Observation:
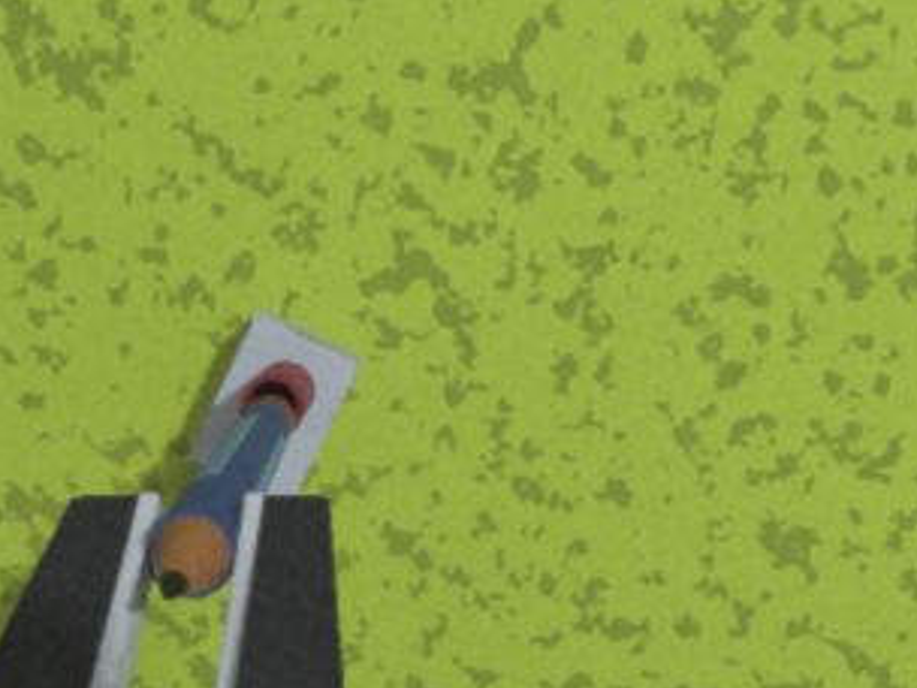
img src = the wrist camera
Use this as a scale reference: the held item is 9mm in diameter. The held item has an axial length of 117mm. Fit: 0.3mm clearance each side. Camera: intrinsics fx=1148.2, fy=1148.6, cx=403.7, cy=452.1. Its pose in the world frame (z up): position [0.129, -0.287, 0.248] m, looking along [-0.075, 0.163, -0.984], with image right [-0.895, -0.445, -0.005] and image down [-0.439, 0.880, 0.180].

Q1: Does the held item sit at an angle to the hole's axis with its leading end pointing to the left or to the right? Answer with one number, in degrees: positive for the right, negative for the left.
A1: -2

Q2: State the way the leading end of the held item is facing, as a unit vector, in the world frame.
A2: [0.03, 0.04, -1.00]

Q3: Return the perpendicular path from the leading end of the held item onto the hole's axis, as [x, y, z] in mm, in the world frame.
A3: [1.0, -1.8, 0.0]

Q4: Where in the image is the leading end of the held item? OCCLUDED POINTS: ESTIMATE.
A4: (271, 418)

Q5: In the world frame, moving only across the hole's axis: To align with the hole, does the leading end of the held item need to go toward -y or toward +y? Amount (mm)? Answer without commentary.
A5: -y, 2 mm

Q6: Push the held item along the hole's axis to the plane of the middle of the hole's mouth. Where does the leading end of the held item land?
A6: (272, 416)

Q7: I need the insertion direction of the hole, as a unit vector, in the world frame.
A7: [0.00, 0.00, -1.00]

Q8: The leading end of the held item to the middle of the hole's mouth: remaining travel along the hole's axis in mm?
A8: Can't tell exactly from nearly end-on: probably 0 to 20 mm. A side view would help.

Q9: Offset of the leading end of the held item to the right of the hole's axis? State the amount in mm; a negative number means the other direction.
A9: 0

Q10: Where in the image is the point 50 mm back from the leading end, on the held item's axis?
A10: (244, 463)

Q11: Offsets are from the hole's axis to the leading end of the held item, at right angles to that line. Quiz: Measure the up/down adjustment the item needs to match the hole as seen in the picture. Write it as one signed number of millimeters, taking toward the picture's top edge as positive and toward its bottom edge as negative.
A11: +2 mm

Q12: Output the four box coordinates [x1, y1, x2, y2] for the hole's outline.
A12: [246, 380, 298, 431]

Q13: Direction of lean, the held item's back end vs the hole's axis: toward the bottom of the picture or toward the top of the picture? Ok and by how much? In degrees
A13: Up, 1°

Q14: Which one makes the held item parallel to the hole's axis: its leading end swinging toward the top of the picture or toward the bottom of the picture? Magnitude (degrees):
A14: Up, 1°

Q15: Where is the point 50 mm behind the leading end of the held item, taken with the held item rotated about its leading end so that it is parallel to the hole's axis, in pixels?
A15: (229, 471)

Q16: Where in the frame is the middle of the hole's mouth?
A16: (272, 406)
